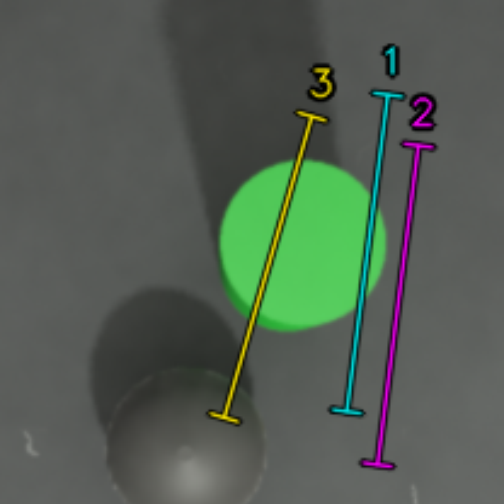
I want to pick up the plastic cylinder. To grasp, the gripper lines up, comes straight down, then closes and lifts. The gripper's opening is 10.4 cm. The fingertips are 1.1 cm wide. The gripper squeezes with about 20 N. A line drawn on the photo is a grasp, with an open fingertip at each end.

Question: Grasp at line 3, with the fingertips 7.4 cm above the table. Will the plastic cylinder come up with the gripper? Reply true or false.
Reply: true
